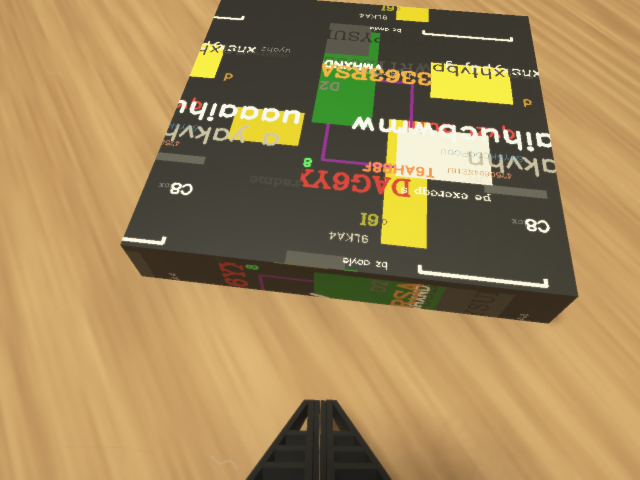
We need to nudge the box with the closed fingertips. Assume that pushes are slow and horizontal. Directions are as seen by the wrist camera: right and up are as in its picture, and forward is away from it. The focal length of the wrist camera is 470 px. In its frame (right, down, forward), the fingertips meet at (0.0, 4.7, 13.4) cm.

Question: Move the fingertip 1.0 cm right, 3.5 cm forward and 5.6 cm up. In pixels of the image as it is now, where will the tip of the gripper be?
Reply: (347, 214)

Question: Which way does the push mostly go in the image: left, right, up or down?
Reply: up

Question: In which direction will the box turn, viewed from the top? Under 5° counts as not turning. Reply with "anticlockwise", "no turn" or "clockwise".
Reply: no turn

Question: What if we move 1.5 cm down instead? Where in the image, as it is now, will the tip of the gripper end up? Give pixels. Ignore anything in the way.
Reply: (320, 458)

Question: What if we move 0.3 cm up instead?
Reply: (320, 395)

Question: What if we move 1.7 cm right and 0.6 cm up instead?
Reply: (379, 386)
